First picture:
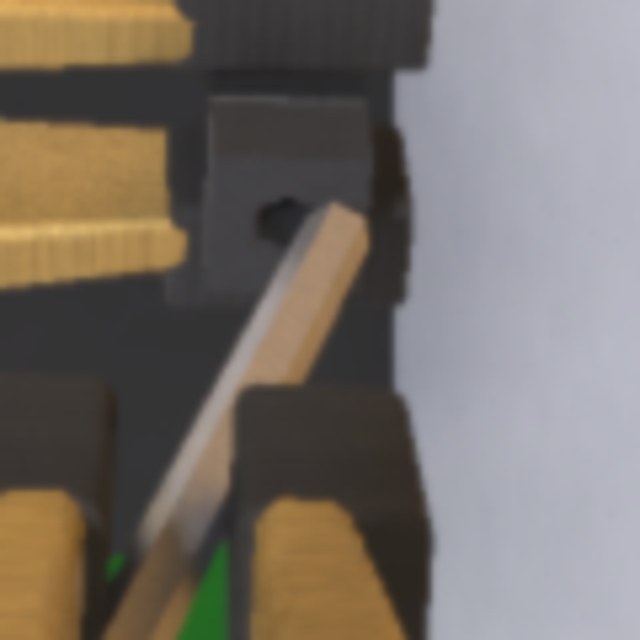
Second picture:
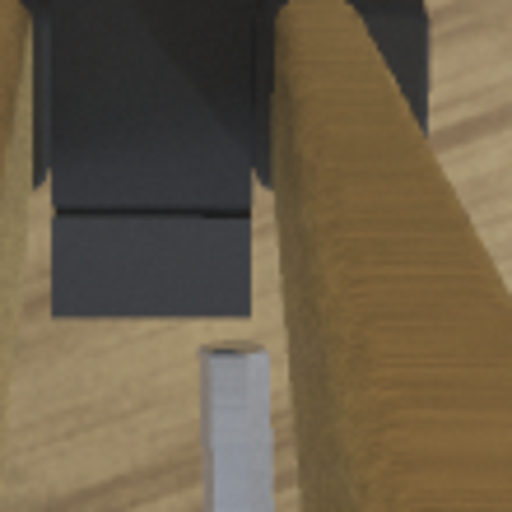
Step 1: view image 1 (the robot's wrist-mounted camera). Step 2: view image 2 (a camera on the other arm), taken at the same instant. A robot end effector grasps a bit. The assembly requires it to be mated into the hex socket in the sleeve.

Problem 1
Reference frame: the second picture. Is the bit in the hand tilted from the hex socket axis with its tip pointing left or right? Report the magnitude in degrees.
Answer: Left, 2.1 degrees

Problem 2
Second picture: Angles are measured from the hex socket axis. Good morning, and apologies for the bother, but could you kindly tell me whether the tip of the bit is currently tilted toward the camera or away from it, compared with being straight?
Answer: Away

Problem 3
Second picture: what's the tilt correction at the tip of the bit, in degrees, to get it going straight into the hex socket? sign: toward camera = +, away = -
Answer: +20.2°

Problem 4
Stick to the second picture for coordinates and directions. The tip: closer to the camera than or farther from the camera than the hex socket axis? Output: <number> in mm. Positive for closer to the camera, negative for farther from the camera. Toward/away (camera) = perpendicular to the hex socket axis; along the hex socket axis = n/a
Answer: -3

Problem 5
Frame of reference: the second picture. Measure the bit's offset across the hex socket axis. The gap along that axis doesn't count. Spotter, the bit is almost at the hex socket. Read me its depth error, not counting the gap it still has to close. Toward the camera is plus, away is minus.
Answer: -3 mm
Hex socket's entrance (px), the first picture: (288, 226)
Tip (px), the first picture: (339, 228)
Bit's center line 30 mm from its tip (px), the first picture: (184, 529)
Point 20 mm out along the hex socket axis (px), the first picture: (299, 429)
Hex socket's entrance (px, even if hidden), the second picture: (152, 271)
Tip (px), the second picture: (233, 345)
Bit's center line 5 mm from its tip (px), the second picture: (235, 429)
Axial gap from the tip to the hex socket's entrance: 6 mm
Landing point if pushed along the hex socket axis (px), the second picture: (234, 248)
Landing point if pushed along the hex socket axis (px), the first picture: (334, 168)
